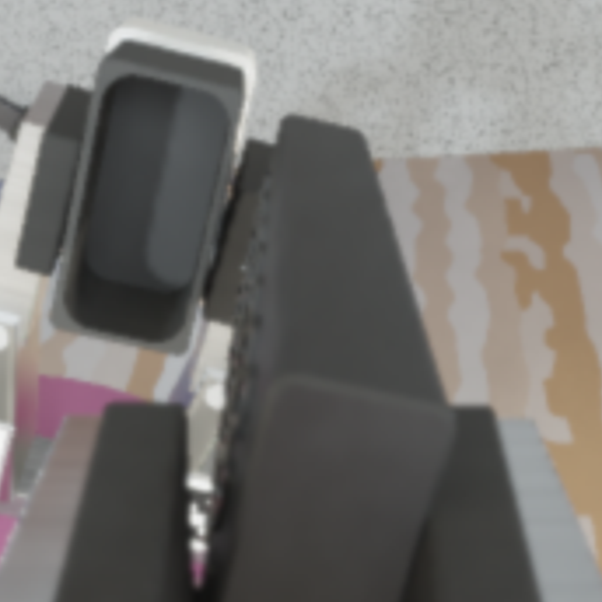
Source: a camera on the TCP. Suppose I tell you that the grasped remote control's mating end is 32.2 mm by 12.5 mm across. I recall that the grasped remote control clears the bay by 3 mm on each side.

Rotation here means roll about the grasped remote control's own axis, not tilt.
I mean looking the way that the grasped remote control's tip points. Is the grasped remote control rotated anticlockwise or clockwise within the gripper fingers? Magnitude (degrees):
Clockwise, 13.0 deg

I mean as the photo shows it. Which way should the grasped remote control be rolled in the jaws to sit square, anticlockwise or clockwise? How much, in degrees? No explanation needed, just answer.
Anticlockwise, 13.0 deg

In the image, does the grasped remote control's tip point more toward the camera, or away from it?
Away
